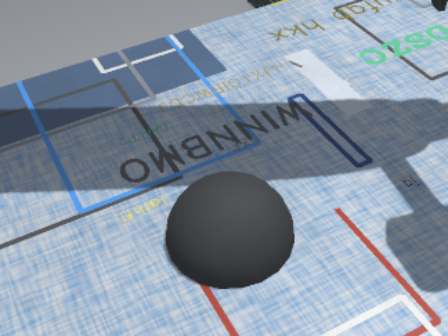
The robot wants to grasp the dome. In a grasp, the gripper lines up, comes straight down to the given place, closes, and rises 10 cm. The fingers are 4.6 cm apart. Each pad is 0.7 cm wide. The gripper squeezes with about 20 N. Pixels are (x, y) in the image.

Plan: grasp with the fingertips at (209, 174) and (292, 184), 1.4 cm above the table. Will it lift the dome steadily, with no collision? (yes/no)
no
